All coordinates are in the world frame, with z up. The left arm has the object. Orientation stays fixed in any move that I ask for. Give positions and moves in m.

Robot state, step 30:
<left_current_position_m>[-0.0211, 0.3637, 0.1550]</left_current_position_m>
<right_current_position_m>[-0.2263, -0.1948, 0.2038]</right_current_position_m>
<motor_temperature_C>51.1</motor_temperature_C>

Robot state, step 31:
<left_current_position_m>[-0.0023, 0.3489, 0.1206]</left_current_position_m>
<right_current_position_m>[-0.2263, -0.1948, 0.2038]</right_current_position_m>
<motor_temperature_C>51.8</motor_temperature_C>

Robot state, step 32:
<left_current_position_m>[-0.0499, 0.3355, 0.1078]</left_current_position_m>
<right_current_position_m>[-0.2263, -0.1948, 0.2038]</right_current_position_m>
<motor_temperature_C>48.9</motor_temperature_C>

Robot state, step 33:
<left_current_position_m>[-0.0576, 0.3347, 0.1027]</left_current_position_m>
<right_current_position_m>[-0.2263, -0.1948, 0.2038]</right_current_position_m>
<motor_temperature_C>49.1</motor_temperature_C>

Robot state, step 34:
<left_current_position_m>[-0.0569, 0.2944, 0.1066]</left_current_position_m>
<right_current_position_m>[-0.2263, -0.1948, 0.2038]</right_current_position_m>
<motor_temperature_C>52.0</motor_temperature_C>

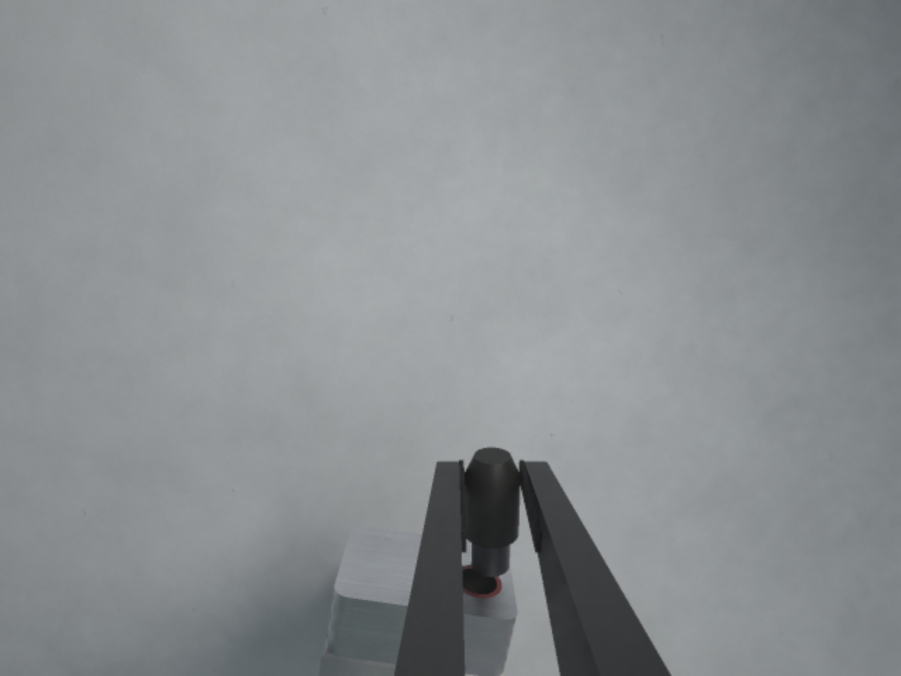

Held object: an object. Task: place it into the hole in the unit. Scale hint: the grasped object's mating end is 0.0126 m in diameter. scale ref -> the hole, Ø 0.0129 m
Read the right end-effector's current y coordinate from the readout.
-0.1948 m
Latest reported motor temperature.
52.0 C
